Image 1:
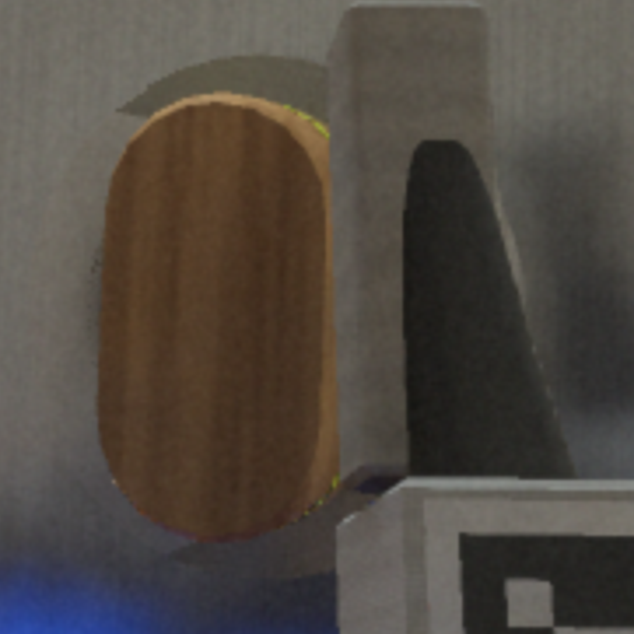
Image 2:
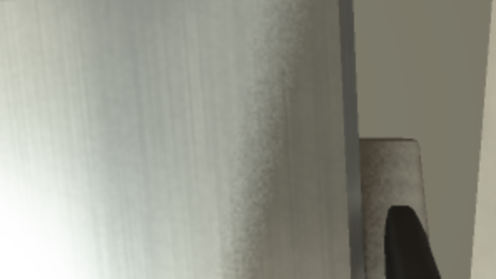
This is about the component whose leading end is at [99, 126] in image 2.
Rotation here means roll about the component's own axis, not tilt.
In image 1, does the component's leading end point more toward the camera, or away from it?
Toward
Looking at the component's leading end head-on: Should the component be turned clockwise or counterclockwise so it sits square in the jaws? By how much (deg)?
6 degrees counterclockwise
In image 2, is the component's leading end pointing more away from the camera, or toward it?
Away
